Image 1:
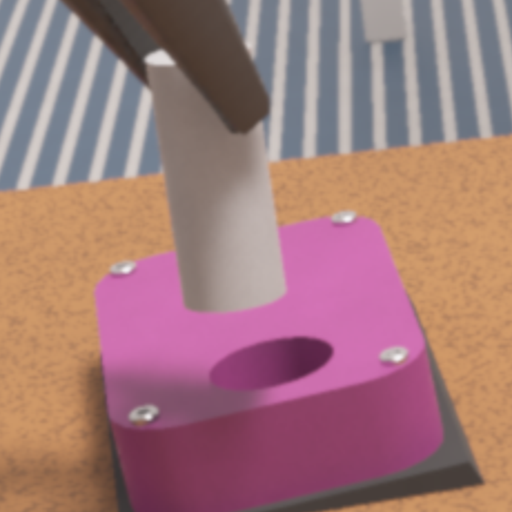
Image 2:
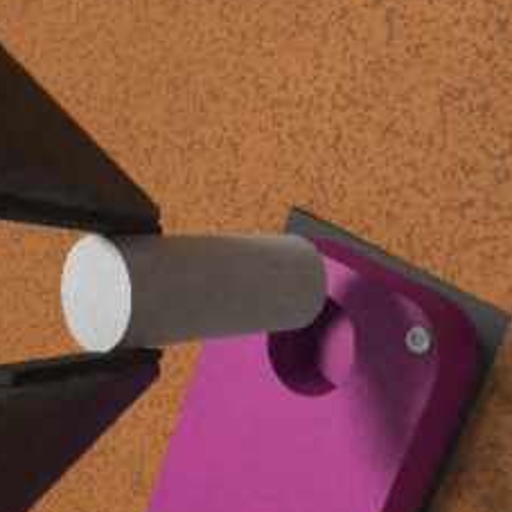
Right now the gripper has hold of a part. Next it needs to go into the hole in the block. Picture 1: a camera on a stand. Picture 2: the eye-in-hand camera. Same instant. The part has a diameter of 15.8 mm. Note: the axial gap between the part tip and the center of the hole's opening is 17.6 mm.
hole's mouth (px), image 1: (271, 363)
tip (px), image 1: (234, 297)
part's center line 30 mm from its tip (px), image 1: (206, 107)
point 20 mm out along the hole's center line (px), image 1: (245, 248)
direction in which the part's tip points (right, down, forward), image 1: [0.10, 0.96, 0.25]
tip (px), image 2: (291, 282)
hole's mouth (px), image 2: (309, 343)
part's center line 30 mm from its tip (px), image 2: (146, 290)
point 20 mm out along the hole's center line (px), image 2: (240, 349)
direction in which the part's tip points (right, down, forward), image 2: [0.66, -0.05, 0.75]
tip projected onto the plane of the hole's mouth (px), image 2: (348, 283)
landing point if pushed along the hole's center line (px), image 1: (258, 400)

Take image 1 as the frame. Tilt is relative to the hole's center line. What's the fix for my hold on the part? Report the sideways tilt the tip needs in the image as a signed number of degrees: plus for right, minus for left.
4°

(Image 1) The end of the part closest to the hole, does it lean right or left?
It leans left.

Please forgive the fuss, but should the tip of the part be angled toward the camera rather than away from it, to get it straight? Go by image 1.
No

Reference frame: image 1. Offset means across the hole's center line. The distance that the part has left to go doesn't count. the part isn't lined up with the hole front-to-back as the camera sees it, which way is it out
forward, toward the camera

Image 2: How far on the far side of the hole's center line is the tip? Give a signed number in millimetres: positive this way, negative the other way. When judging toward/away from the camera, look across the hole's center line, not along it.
-9.3

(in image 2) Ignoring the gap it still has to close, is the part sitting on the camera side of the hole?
Yes
